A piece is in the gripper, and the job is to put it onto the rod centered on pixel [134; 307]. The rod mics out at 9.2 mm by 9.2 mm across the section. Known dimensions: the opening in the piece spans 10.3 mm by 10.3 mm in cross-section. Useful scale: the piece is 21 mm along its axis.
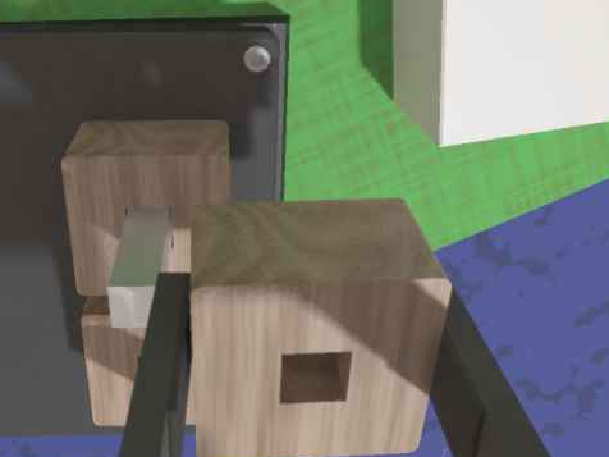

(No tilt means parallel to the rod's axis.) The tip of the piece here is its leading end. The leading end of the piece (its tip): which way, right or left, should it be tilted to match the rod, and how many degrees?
Right, 2°
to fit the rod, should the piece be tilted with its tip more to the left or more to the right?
right
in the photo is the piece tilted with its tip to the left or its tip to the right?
left
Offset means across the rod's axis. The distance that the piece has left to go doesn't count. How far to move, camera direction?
7 mm away from the camera.
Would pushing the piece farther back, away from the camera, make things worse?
No
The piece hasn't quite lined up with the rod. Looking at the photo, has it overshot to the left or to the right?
It has overshot to the right.
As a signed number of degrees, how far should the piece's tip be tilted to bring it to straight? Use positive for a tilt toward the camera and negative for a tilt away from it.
-4°
